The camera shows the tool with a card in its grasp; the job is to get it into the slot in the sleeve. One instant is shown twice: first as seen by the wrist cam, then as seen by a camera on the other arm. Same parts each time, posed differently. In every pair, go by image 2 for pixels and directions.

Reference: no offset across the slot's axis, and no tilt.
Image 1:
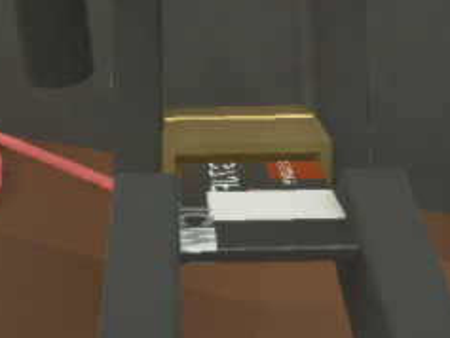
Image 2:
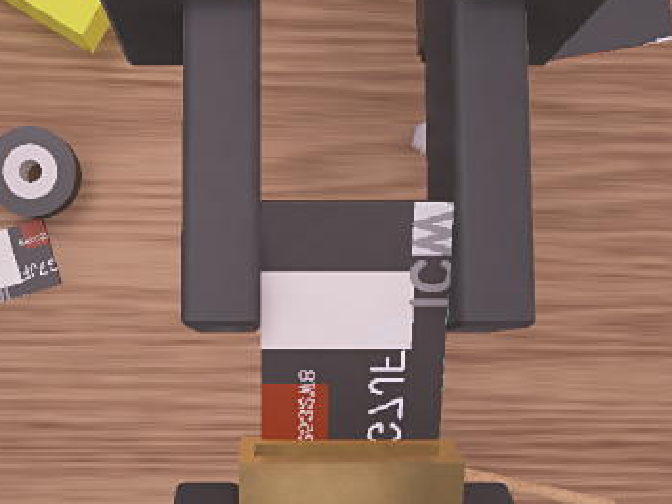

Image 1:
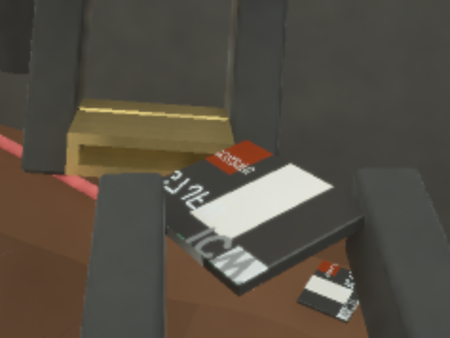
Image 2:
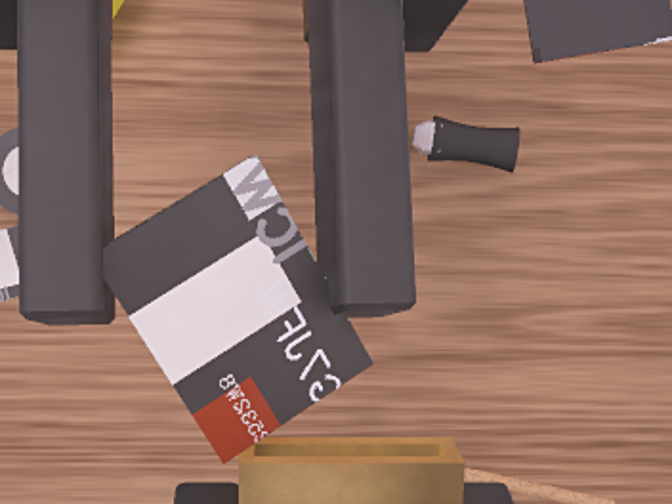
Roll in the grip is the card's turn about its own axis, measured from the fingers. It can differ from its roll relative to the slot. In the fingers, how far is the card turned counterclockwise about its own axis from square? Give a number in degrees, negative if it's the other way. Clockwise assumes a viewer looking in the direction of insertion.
10
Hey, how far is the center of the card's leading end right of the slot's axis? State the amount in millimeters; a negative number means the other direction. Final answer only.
-6.9
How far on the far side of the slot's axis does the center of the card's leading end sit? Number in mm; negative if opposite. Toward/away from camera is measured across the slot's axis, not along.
-1.4
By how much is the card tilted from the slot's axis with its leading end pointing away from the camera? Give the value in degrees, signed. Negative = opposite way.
4
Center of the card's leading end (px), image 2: [297, 411]

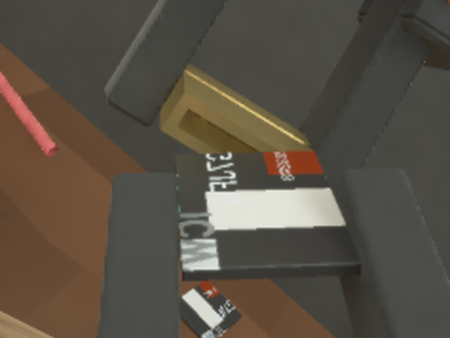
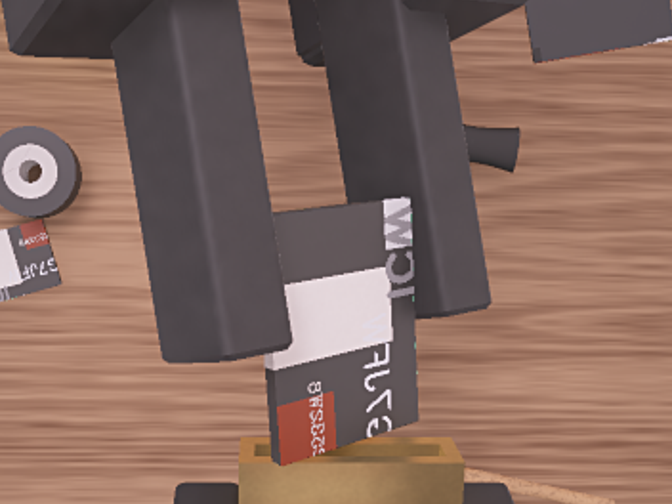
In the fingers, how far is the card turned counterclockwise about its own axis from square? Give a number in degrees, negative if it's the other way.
0
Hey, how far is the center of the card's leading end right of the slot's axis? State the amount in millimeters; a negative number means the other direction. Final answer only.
0.0
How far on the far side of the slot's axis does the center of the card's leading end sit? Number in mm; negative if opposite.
0.0
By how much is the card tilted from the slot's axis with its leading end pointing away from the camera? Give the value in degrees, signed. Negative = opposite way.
-4
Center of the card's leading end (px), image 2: [349, 441]

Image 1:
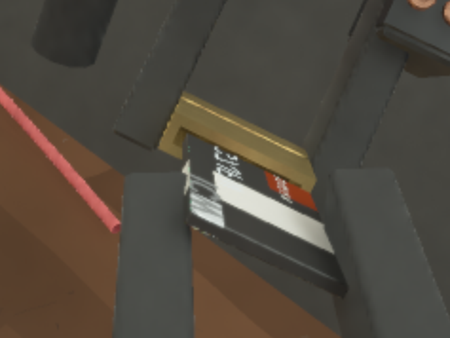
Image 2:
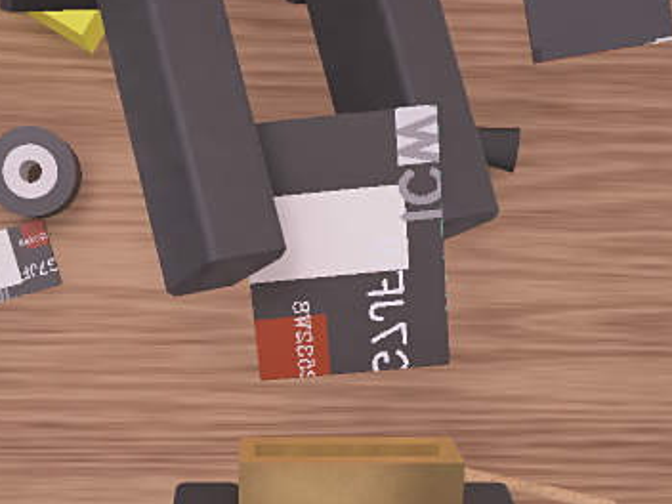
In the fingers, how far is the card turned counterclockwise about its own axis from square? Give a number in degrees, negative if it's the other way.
-28
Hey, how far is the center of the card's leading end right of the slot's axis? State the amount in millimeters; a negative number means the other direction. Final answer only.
0.3
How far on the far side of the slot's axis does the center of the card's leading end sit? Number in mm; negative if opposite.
-3.3
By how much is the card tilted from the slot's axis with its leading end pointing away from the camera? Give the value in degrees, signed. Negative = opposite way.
-2
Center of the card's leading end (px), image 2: [353, 370]

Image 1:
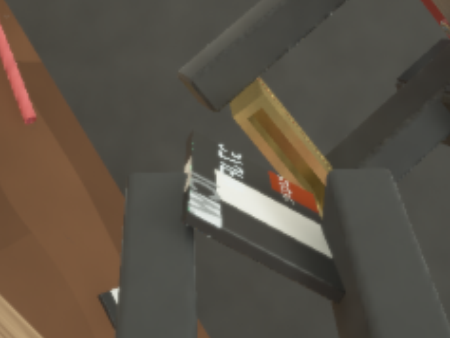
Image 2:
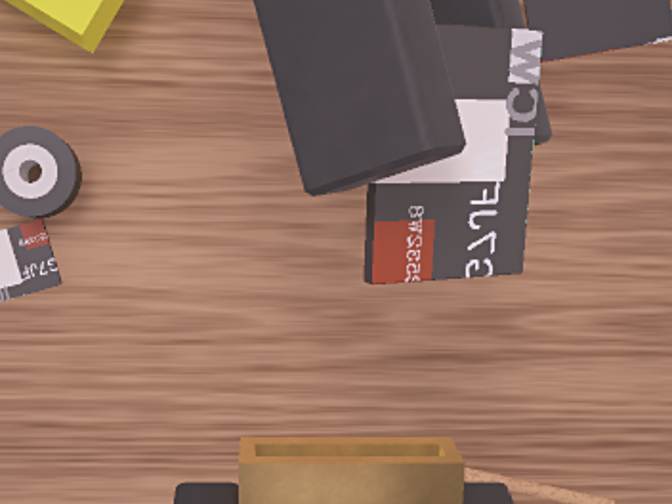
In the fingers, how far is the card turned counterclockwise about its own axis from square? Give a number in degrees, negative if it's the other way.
-30
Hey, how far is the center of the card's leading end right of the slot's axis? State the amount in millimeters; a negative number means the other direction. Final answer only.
11.8
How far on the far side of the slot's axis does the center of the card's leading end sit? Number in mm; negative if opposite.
6.3
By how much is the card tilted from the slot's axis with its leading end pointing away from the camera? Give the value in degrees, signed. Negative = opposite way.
-2
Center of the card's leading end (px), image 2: [445, 277]

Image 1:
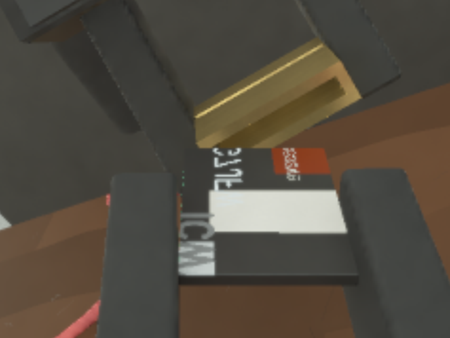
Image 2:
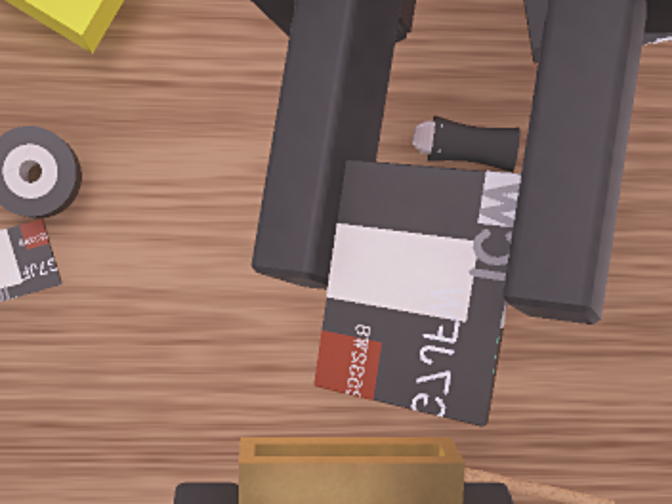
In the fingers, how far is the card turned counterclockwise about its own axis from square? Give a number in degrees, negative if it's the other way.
0
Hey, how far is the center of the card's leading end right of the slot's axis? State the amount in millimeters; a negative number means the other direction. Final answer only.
6.2
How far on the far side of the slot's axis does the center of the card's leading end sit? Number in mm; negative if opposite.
1.6
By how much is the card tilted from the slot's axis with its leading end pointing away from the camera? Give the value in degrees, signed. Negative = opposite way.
-10
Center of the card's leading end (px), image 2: [396, 404]
